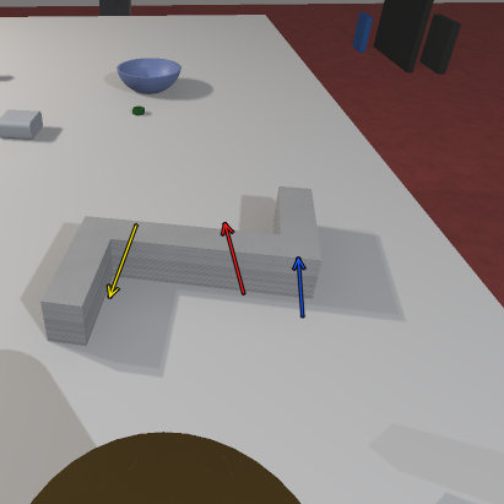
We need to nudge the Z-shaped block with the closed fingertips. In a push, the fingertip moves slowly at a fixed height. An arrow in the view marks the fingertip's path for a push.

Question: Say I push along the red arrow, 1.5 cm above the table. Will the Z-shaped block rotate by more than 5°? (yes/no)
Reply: yes
